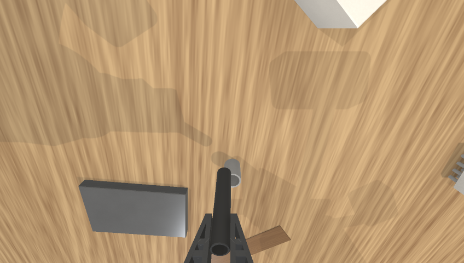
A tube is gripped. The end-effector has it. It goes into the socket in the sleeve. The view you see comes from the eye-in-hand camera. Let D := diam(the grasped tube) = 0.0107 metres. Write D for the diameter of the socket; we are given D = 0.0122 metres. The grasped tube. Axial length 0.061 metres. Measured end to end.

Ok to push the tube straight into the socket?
No. Move the tube 6.7 mm right and 14.5 mm to the far side. Then push it straight in.
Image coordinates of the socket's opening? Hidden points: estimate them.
(232, 180)
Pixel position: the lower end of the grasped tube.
(224, 172)
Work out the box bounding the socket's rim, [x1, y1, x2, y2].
[225, 175, 239, 186]
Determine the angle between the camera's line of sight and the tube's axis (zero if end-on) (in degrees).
39°
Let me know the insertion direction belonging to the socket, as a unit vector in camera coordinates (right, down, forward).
[0.00, -0.46, 0.89]
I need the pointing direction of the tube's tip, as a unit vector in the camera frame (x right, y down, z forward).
[0.00, -0.46, 0.89]
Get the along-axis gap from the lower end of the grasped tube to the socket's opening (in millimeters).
8.0 mm
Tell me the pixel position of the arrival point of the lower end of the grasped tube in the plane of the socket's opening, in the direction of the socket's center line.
(224, 166)
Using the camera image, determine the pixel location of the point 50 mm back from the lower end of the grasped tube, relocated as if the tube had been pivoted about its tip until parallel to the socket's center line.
(221, 231)
